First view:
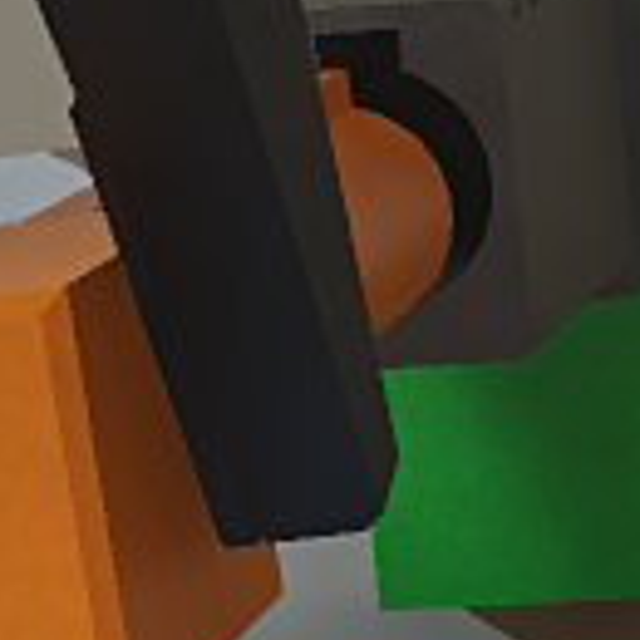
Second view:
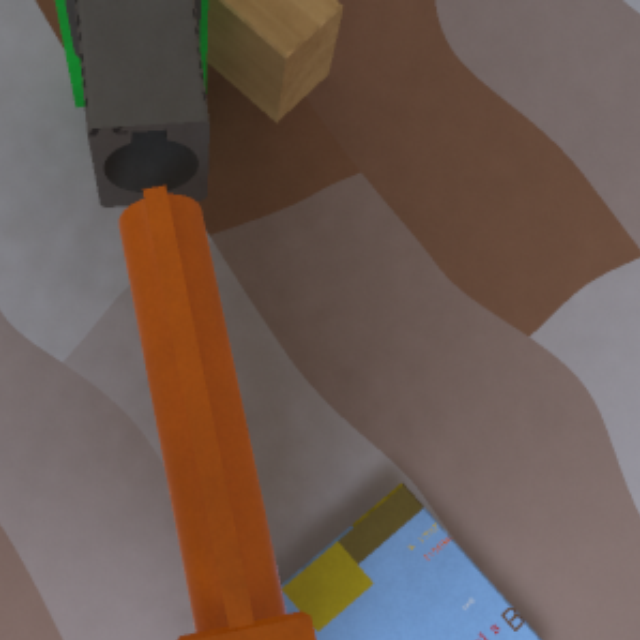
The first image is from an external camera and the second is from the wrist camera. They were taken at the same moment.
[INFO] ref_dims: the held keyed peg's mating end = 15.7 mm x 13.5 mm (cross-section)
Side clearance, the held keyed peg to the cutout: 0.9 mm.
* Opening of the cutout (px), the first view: (372, 188)
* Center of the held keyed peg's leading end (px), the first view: (342, 218)
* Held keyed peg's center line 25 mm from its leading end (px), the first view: (252, 281)
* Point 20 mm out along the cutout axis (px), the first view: (281, 248)
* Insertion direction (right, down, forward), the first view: [0.19, -0.10, 0.98]
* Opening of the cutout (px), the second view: (151, 167)
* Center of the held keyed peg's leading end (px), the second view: (160, 218)
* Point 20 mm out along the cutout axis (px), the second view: (164, 282)
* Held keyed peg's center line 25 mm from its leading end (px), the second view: (189, 362)
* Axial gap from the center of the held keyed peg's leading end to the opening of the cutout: 8.9 mm
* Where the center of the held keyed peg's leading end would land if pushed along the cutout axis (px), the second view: (154, 168)
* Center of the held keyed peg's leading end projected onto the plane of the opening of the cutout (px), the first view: (380, 192)

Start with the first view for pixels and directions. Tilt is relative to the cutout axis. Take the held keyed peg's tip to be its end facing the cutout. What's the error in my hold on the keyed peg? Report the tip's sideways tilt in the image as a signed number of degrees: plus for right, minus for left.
-4.3°

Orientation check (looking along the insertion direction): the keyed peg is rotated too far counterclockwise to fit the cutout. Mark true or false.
True

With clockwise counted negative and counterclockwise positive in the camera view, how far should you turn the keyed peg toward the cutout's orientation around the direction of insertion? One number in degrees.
-4.1°

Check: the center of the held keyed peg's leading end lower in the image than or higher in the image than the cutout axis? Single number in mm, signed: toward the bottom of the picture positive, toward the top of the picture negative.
0.2

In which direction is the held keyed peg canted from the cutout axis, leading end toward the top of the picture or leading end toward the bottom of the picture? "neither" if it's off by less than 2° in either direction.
Down

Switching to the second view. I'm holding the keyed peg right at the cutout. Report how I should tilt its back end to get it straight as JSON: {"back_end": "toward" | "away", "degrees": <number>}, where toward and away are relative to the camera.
{"back_end": "away", "degrees": 2.0}
